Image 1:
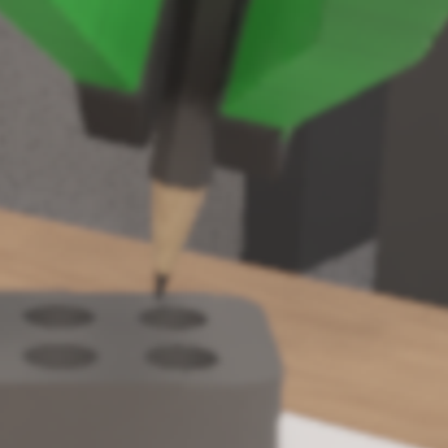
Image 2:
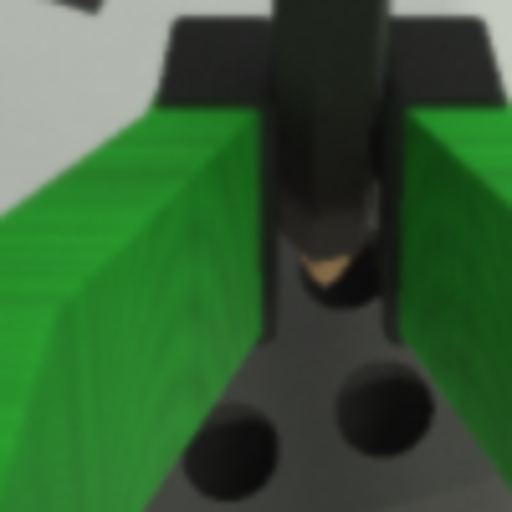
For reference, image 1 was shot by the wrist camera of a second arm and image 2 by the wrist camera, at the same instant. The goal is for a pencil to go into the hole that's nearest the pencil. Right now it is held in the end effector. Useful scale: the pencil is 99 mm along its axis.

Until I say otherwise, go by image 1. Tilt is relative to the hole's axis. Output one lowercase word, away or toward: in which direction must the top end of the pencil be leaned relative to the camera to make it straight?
away

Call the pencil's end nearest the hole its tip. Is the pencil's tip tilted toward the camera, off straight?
No.

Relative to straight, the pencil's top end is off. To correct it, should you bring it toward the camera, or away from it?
away

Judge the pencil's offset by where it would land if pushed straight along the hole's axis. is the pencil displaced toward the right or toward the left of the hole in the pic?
toward the left

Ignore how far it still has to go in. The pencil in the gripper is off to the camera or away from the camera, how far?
To the camera, 4 mm.

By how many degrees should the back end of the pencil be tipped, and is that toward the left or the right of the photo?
8°, toward the left.
